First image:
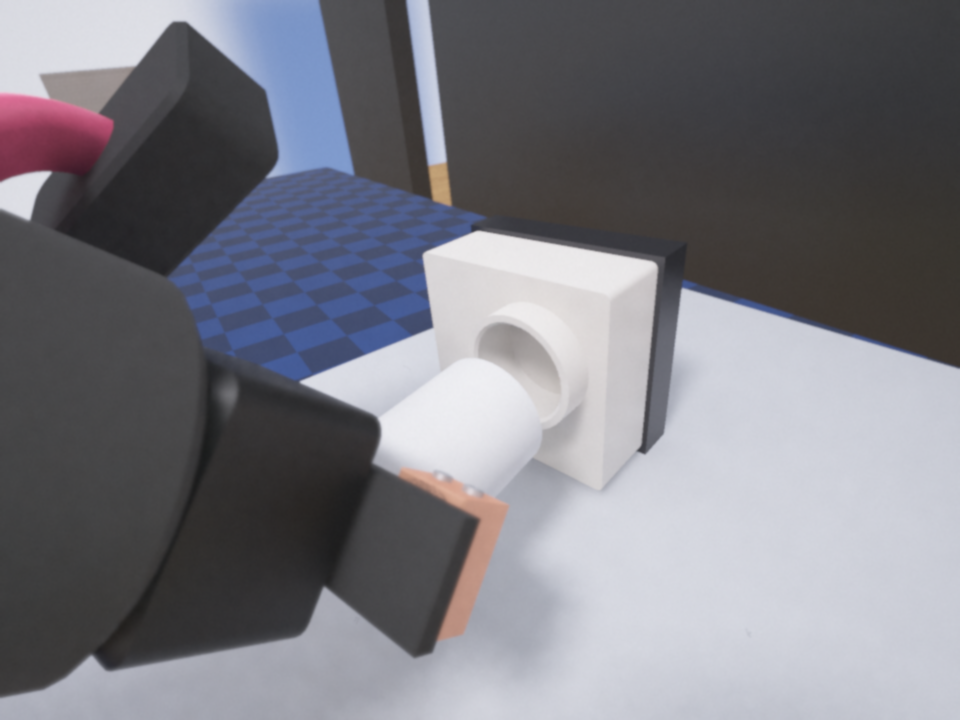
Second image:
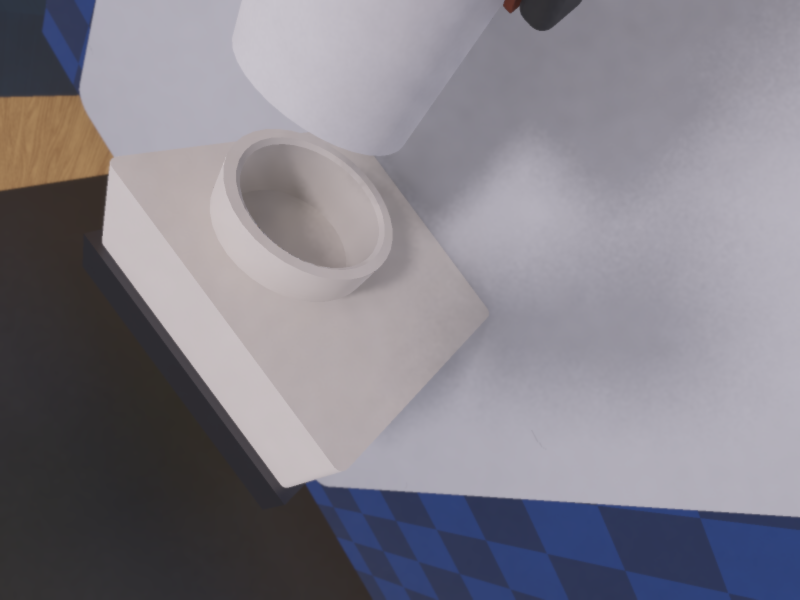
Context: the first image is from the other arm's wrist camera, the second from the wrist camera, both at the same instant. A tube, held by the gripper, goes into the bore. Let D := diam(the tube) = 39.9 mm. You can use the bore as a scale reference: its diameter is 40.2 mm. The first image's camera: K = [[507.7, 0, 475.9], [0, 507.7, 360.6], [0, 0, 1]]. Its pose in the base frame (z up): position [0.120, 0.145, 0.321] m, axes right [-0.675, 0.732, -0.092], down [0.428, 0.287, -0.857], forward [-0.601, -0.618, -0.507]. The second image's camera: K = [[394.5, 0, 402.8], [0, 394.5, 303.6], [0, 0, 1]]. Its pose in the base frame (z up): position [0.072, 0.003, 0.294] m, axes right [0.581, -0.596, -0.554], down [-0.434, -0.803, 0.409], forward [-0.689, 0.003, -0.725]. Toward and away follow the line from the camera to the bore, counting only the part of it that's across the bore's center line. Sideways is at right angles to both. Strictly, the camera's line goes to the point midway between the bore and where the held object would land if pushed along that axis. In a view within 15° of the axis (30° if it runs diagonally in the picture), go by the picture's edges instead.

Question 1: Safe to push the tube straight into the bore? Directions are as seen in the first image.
No. Tilt the tube's rear end 3.9 degrees toward the top of the picture and 2.6 degrees away from the viewer, pivoting on its tip. Move the tube 5.6 mm toward the top of the picture and 10.5 mm away from the viewer. Then push it straight in.
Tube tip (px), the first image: [490, 411]
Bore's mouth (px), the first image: [514, 374]
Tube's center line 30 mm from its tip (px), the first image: [428, 466]
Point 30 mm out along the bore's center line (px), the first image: [459, 412]
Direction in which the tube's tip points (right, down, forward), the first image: [0.61, -0.46, 0.64]
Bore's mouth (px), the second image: [318, 200]
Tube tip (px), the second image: [329, 86]
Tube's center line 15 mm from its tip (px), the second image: [361, 18]
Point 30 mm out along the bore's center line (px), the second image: [378, 116]
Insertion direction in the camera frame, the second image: [-0.58, 0.43, 0.69]
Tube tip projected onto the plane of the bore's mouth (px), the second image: [283, 169]
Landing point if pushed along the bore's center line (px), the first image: [539, 375]
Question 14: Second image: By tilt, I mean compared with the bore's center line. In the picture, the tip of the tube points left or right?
right
